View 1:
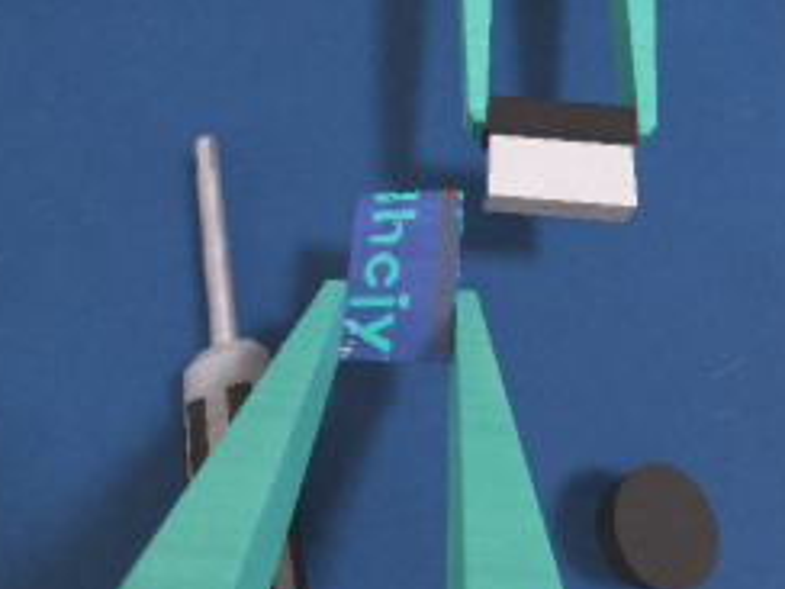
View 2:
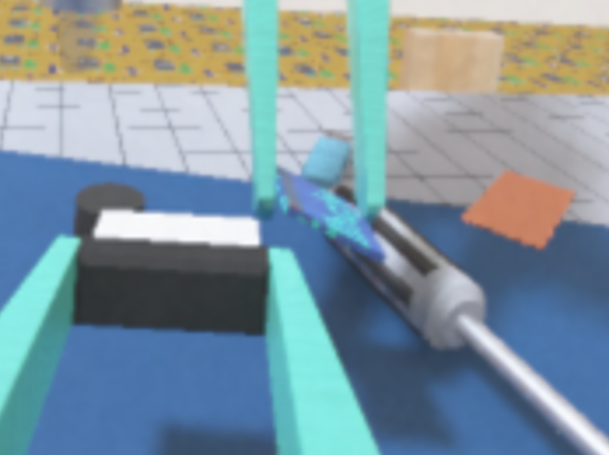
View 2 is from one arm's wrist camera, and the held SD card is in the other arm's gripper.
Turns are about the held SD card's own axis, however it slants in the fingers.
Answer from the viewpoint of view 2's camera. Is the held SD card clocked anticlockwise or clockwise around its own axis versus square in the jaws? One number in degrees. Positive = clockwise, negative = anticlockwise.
24.5

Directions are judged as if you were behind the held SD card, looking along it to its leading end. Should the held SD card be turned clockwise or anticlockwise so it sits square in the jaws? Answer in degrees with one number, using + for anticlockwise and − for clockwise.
-24.5
